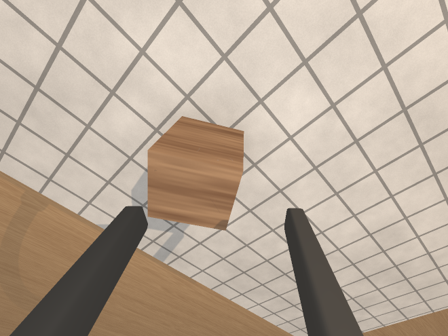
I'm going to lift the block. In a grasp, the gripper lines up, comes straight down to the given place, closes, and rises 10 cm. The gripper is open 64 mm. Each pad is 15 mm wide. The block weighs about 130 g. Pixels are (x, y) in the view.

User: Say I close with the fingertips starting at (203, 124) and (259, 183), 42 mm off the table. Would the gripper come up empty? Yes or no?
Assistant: Yes
